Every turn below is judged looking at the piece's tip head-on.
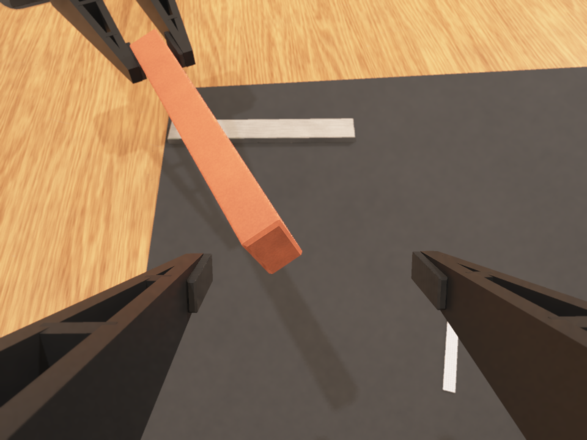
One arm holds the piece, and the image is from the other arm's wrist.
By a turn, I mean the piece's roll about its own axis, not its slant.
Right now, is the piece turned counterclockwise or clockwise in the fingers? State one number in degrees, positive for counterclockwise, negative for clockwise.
18

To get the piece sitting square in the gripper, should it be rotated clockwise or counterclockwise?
Clockwise
